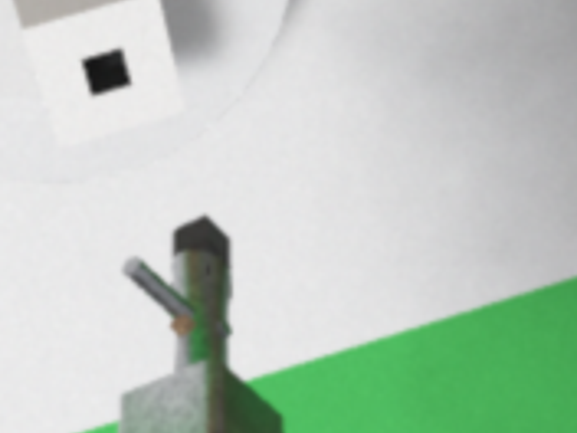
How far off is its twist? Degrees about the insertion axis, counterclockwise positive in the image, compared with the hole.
+24

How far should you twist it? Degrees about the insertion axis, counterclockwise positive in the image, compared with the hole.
-24

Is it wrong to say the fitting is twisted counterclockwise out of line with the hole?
No

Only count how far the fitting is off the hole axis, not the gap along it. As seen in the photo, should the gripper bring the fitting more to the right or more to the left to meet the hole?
It should bring it more to the left.

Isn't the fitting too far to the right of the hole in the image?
Yes

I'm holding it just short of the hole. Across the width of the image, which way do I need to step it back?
To the left.

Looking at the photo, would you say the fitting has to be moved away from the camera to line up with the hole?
No

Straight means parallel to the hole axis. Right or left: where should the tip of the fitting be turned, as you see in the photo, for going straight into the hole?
left

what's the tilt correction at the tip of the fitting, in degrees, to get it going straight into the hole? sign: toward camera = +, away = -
-10°

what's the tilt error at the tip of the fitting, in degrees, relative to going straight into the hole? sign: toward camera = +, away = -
+10°
